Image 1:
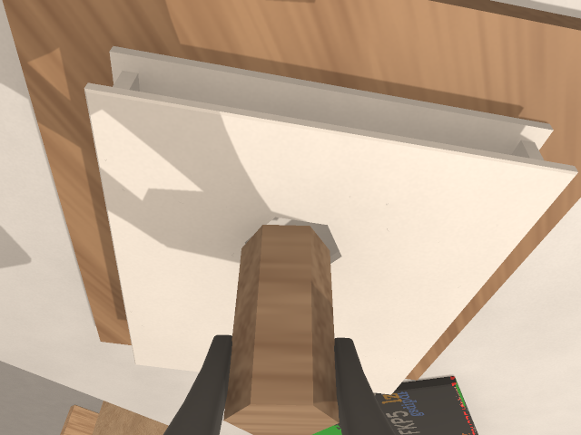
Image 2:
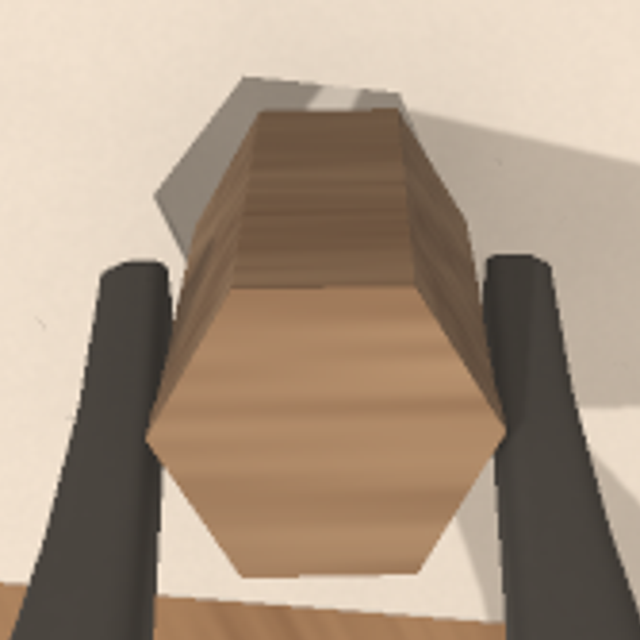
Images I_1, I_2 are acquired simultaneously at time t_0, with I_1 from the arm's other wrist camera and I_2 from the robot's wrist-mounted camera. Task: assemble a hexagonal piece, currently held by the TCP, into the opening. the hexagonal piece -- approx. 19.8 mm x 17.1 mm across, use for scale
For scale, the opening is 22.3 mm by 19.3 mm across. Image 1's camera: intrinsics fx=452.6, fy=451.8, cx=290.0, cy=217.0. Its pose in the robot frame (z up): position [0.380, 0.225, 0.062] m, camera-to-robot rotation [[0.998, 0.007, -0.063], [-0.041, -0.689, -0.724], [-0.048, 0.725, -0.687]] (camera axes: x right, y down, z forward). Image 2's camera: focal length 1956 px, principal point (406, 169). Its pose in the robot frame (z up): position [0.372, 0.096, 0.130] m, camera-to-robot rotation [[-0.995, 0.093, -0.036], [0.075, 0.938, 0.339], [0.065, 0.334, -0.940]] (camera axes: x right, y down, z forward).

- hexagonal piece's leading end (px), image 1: (285, 249)
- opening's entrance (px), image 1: (293, 249)
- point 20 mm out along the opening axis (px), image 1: (289, 328)
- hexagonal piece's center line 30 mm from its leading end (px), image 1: (282, 383)
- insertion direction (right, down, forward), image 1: [0.05, -0.73, 0.69]
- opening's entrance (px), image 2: (306, 211)
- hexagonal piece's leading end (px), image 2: (331, 224)
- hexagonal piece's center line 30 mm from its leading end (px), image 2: (327, 387)
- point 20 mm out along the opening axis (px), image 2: (311, 323)
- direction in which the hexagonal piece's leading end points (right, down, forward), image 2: [-0.03, -0.29, 0.96]
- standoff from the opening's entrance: 0.7 mm
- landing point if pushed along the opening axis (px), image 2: (330, 220)
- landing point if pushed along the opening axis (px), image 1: (285, 246)
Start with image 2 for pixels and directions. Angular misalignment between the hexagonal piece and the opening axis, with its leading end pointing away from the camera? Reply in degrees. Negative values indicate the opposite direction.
+3
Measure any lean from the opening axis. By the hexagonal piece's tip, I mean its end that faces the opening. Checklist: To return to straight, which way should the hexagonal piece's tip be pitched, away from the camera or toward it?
The tip should be pitched 3° toward the camera.
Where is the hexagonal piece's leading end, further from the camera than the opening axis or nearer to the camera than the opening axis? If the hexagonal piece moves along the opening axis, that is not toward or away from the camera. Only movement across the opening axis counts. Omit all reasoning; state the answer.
further
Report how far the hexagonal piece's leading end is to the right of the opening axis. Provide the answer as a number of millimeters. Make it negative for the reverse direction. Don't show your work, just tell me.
+1.7
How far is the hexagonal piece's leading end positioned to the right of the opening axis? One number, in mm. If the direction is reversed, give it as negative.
+1.7
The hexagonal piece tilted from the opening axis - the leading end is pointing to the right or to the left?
right
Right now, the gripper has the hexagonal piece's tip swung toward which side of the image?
Right
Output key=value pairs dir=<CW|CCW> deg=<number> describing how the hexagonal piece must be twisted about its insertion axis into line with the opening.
dir=CW deg=8
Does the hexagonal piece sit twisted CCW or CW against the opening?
It sits twisted 8° CCW.
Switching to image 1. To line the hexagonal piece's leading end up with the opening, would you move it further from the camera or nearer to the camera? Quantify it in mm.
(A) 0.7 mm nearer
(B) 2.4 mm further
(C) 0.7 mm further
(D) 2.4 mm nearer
C
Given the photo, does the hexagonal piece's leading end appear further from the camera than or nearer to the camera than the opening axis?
nearer
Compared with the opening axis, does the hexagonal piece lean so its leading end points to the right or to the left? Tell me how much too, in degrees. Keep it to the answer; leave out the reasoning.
left, 2°
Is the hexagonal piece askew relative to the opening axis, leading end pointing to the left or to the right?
left
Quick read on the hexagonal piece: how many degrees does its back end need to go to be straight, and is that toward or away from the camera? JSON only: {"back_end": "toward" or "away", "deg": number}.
{"back_end": "toward", "deg": 3}
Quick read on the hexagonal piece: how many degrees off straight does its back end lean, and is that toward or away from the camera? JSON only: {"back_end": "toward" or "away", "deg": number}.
{"back_end": "away", "deg": 3}
